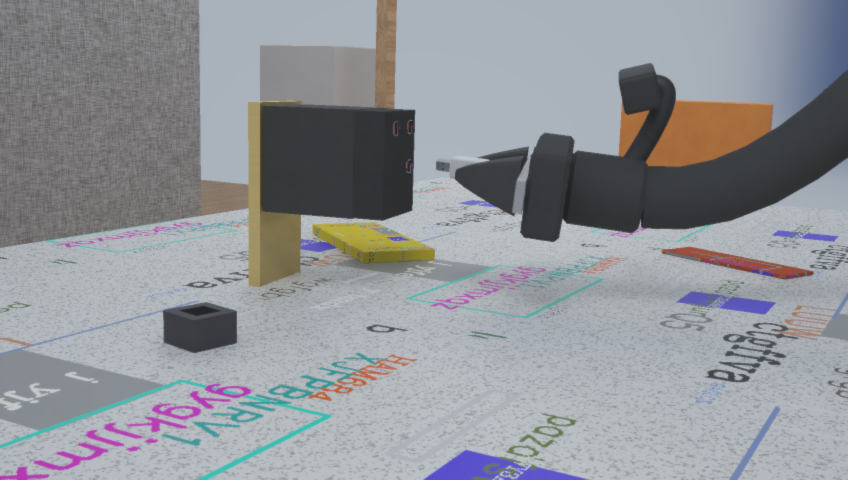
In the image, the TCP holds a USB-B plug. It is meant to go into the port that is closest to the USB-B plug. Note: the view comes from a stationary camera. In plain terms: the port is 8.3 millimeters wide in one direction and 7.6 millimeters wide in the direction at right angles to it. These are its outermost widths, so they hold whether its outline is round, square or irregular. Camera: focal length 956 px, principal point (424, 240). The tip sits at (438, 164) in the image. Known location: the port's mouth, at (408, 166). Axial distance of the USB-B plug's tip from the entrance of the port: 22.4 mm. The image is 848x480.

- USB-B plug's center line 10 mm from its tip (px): (451, 166)
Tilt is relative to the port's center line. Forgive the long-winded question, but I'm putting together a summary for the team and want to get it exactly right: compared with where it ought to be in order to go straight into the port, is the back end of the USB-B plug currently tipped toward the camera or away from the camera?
Toward
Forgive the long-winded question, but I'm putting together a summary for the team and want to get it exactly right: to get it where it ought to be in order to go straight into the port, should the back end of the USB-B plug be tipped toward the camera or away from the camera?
Away
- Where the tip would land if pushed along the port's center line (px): (407, 162)
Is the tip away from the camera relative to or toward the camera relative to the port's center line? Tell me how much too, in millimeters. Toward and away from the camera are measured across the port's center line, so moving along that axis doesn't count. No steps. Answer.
2.7 mm toward
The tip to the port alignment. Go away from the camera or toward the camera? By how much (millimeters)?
2.7 mm away
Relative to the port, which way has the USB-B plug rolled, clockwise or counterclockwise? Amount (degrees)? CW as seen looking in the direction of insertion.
Unclear from this view: probably between 4.0° clockwise and 35.0° counterclockwise. A closer look or another angle would help.
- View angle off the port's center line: 69.2°
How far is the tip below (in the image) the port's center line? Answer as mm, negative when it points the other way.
-2.4
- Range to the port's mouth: 66.3 cm
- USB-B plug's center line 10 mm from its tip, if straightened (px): (452, 165)
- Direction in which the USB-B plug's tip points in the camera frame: [-0.87, -0.16, 0.46]
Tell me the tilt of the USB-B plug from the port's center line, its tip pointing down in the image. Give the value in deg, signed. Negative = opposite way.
-3.8
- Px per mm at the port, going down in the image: 1.5
